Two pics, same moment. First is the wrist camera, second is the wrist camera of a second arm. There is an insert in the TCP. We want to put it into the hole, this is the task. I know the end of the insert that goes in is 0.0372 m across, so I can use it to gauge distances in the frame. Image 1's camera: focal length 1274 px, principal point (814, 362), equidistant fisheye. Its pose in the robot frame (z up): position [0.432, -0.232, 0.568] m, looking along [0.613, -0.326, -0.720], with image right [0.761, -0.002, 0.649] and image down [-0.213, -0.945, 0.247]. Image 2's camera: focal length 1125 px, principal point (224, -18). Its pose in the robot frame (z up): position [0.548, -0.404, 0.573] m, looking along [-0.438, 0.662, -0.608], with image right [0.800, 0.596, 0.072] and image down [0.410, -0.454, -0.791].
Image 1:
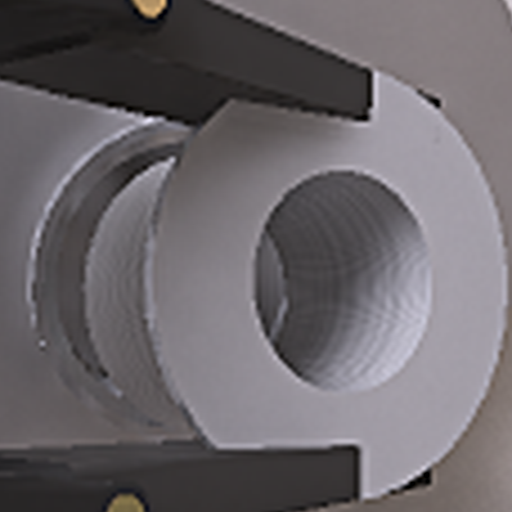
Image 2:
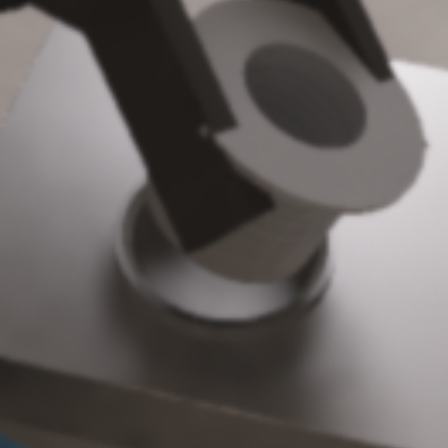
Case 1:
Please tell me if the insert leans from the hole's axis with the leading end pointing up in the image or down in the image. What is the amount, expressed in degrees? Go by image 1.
Down, 10°

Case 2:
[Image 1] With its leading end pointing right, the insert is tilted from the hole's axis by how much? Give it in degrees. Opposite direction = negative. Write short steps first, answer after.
Leading end at (207, 292)
30 mm back along its center line: (330, 282)
If it were straight, that would be at (271, 345)
The difference has a component of 71.4 px right
At about 8.24 px/mm, that's 71.4 / 8.24 = 8.7 mm
Its back end leans asin(8.7 / 30) = 17° that way, so its leading end points left
Final answer: -17
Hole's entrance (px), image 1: (190, 281)
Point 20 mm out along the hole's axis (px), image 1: (225, 312)
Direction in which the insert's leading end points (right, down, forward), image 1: [-0.83, 0.00, 0.56]
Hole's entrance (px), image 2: (226, 232)
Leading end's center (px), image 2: (231, 202)
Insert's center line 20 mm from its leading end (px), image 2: (274, 139)
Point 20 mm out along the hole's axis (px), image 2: (233, 164)
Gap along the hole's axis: 9.1 mm
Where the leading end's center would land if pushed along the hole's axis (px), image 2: (228, 232)
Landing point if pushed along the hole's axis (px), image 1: (192, 279)

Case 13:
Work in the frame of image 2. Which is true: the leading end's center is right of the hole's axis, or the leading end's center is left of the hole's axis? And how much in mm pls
Right, 0.4 mm
